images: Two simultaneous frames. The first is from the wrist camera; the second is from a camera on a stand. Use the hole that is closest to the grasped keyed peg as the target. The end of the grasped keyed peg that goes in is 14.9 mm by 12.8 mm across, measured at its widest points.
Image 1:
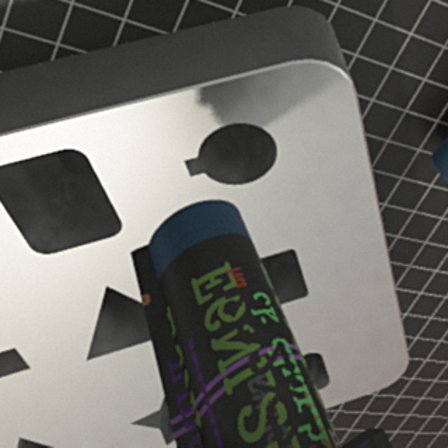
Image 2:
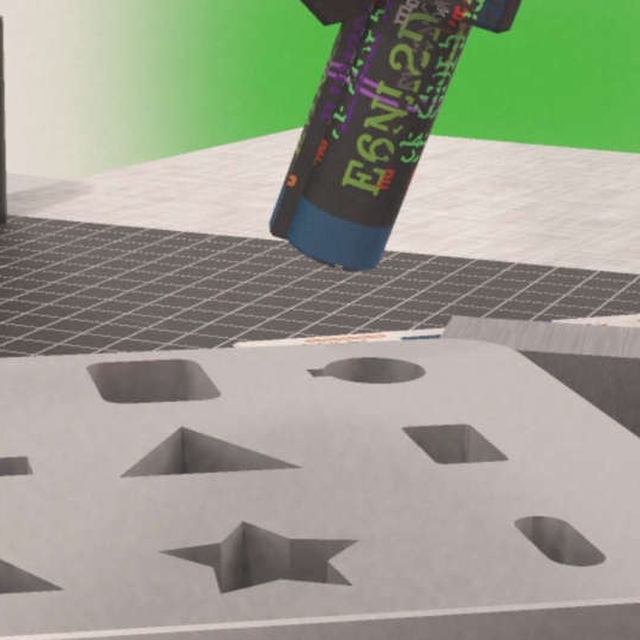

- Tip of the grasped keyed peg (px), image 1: (194, 229)
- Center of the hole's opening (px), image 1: (238, 155)
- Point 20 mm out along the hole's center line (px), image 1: (239, 248)
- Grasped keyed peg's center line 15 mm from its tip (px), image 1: (228, 325)
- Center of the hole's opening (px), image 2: (374, 370)
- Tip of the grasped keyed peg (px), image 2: (330, 251)
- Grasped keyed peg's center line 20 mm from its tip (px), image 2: (384, 108)
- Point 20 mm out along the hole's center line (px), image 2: (378, 218)
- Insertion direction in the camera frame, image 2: [0.01, 0.97, 0.25]
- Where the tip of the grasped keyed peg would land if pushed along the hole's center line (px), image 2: (327, 369)
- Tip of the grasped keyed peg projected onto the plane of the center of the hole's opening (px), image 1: (200, 157)

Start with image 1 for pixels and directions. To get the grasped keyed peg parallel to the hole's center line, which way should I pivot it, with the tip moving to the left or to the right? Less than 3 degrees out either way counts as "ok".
Right

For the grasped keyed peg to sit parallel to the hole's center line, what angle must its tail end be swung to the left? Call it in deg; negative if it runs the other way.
+18.8

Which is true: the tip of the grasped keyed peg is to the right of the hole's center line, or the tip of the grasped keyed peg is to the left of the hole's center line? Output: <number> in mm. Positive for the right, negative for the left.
-6.1

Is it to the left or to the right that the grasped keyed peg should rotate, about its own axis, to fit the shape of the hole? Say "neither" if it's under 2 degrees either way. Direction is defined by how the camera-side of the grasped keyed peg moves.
Left

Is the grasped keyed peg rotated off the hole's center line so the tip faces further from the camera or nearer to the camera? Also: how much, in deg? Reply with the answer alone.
Nearer, 7.4 degrees

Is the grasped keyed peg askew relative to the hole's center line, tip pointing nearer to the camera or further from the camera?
Nearer

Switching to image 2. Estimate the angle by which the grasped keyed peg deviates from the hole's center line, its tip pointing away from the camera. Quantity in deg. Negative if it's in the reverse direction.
+7.9

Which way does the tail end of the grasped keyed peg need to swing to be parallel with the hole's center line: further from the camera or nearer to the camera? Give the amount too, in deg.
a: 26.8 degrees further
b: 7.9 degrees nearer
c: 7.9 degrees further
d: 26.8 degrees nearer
c

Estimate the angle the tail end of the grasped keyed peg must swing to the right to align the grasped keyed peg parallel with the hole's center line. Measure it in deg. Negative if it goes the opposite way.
-18.6
